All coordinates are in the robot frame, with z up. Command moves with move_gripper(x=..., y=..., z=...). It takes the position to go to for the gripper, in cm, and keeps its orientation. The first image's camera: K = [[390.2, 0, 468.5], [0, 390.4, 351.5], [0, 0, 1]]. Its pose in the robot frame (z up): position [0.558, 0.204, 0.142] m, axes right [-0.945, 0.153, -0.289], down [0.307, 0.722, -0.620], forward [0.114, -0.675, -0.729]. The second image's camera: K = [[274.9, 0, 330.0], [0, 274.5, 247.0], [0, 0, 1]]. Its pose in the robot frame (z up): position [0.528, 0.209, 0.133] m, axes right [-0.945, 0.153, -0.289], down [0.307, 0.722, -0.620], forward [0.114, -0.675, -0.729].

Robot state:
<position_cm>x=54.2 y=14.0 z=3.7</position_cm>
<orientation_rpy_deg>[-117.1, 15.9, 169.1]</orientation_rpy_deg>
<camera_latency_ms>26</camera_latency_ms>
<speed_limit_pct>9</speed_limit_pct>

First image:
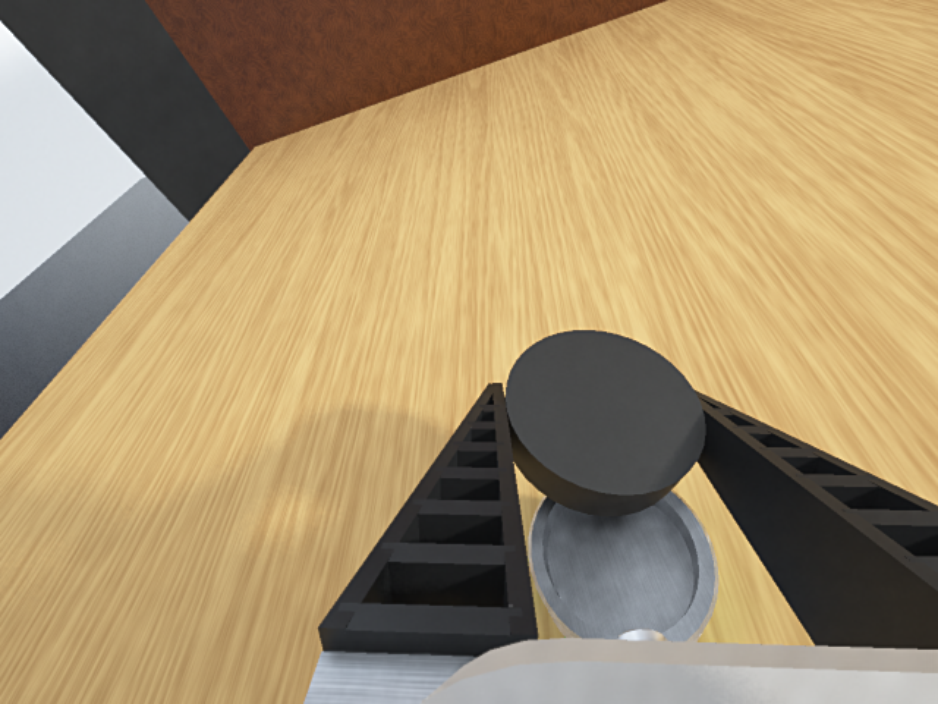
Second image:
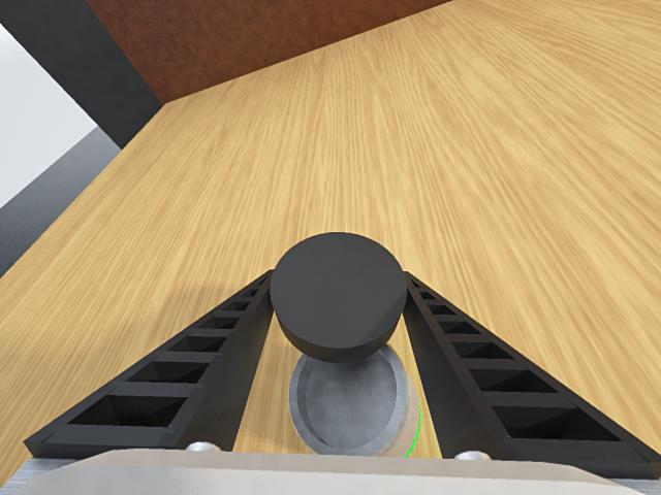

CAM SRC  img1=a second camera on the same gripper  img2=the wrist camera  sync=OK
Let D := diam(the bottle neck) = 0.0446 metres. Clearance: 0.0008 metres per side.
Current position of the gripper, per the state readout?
x=54.2 y=14.0 z=3.7

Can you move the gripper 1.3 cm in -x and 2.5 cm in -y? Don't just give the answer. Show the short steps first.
Now at x=54.2 y=14.0 z=3.7
Move by x=-1.3 y=-2.5 z=0.0
x: 54.2 - 1.3 = 52.9
y: 14.0 - 2.5 = 11.5
z: 3.7 + 0.0 = 3.7
So: move_gripper(x=52.9, y=11.5, z=3.7)
